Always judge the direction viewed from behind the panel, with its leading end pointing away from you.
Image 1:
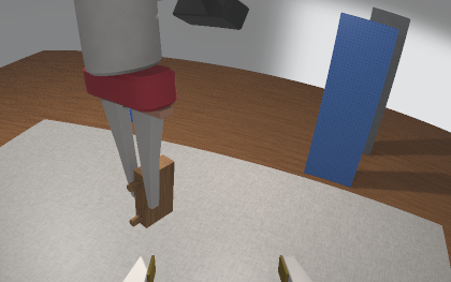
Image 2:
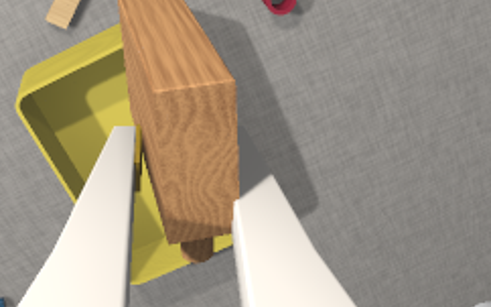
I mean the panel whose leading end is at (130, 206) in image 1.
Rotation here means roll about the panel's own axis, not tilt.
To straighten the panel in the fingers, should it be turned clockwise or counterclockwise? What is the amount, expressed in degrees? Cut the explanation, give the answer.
clockwise, 10°

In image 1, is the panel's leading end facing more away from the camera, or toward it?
toward

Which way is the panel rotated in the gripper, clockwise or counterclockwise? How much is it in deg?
counterclockwise, 10°
